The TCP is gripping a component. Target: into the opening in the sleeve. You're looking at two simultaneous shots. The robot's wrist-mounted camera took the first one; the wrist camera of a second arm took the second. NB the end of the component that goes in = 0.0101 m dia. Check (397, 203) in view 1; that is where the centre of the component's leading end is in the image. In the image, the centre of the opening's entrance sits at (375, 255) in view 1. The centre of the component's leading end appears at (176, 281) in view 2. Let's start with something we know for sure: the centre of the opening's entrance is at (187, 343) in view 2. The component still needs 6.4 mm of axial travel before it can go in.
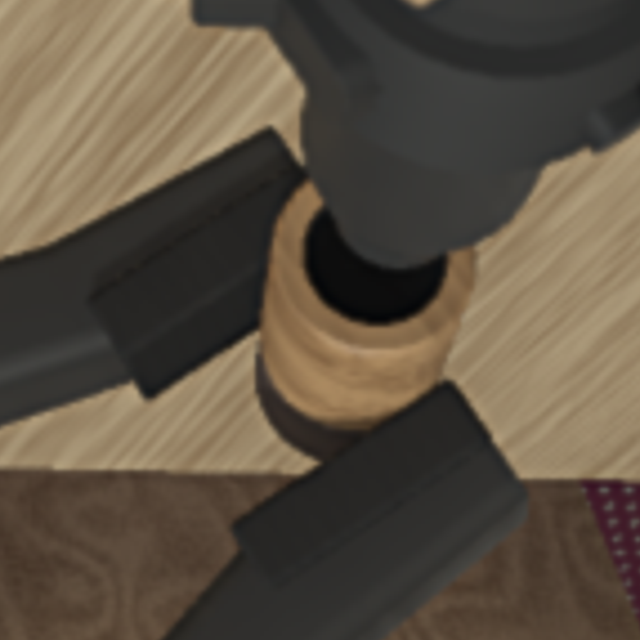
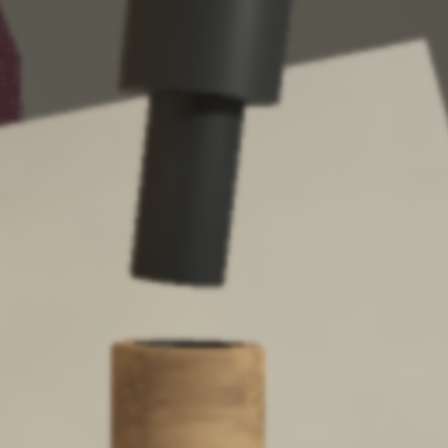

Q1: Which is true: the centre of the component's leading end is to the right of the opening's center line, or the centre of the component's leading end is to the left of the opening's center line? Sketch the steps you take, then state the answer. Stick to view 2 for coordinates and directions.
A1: Tip at (176, 281), opening at (187, 343)
Gap along the axis ≈ 6.4 mm
Pushed straight in, it lands at (175, 342)
Its miss has a component of 12.2 px to the left
Scale that way ≈ 9.66 px/mm
Offset = 12.2 / 9.66 = 1.3 mm
So: left

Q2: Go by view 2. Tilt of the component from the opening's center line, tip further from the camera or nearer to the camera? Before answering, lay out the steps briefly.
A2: If it were straight, the component would be seen about 89° from end-on
It's seen about 86° from end-on
Its tail end leans 89 - 86 = 3° nearer to the camera, so its tip points further from the camera
So: further

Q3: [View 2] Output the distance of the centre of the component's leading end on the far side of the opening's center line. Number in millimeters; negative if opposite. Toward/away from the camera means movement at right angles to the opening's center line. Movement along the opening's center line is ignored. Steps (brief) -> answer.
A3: View 2: tip at (176, 281), opening at (187, 343)
View 1: tip at (397, 203), opening at (375, 255)
Let g be the gap along the axis, d the offset away from view 2's camera, and s the offset to the right in view 2
s ≈ -1.3 mm
In view 2 it looks 6.5 mm out along the axis: 1.0 g + 0.07 d = 6.5
In view 1 it looks 0.7 mm across the axis (right is positive): 0.8 d + 0.6 s = 0.7
Solving: g = 6.4 mm, d = 1.8 mm
So: 1.8

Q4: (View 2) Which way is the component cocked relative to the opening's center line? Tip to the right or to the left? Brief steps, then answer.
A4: Tip at (176, 281)
20 mm back along its center line: (197, 92)
If it were straight, that would be at (178, 93)
The difference has a component of 19.5 px to the right
At about 9.68 px/mm, that's 19.5 / 9.68 = 2.0 mm
Its tail end leans asin(2.0 / 20) = 6° that way, so its tip points to the left
So: left
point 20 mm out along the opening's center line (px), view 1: (399, 159)
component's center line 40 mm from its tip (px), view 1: (453, 43)
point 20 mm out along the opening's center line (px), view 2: (189, 152)
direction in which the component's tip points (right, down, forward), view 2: [-0.10, 0.99, 0.09]
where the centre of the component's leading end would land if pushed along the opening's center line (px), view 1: (389, 233)

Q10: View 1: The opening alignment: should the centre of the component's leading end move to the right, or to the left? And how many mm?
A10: left, 0.6 mm
